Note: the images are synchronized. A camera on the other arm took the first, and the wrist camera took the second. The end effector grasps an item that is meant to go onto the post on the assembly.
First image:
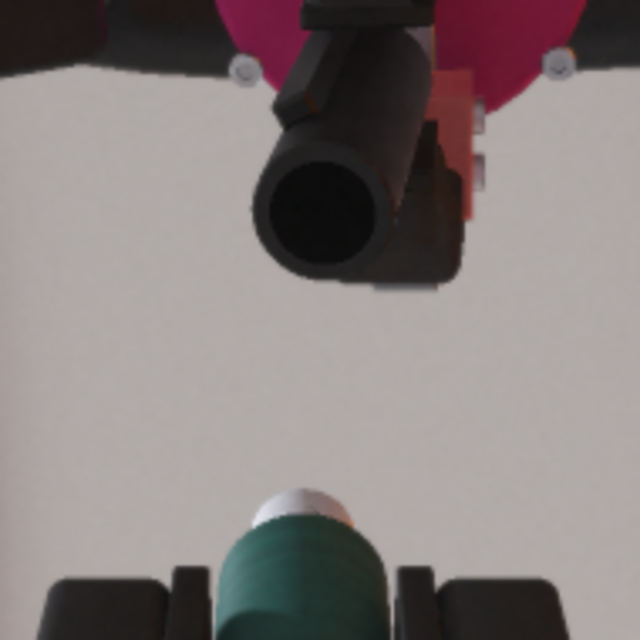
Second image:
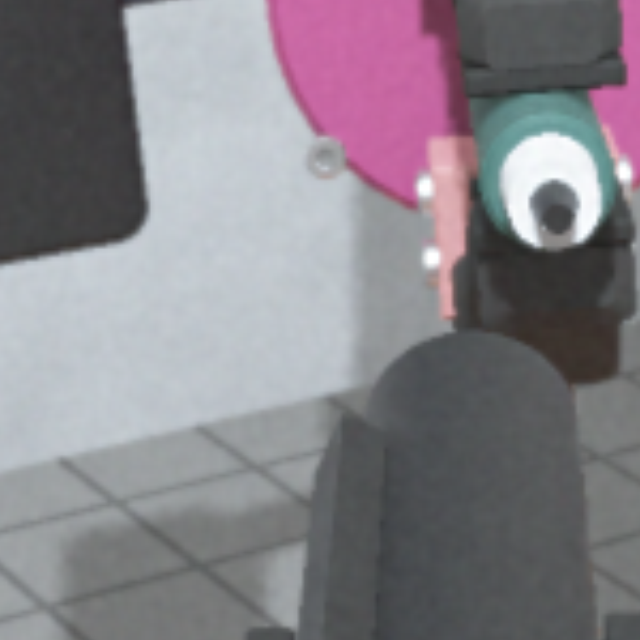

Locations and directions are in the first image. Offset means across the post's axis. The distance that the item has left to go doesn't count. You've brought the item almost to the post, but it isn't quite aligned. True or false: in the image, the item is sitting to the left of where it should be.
False
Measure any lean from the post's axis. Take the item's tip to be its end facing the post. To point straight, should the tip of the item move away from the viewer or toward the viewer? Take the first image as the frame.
toward
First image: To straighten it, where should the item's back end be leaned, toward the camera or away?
It should be leaned away from the camera.
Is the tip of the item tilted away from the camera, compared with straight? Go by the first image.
Yes
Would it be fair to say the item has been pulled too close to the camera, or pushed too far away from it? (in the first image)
pulled
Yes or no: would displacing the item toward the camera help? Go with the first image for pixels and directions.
No
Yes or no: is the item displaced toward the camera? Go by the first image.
Yes
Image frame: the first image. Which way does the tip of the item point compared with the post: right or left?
Left
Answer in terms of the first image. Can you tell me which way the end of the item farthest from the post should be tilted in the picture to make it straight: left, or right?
Left
